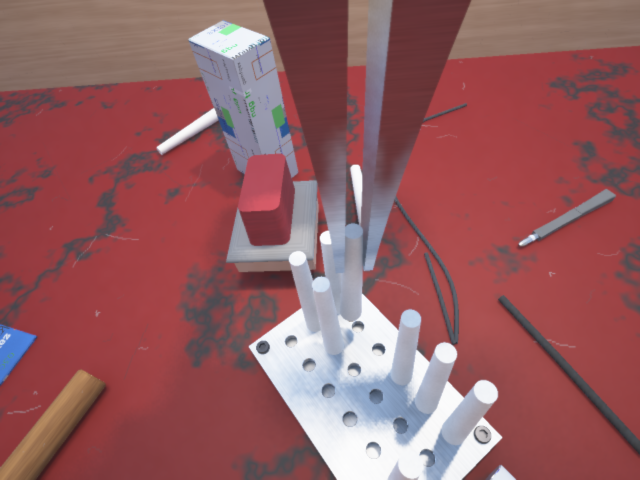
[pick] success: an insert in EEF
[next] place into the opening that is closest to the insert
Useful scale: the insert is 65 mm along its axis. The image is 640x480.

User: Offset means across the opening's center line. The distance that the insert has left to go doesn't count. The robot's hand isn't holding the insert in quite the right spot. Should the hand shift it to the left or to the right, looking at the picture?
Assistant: It should shift it to the right.

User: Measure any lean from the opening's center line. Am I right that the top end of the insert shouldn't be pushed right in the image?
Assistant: Yes

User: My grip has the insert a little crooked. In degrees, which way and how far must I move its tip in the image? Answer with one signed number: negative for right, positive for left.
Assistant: -4°

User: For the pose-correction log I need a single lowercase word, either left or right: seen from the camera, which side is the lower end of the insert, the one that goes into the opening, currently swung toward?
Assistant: left

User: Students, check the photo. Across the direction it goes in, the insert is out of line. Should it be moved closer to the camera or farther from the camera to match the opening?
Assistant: Farther
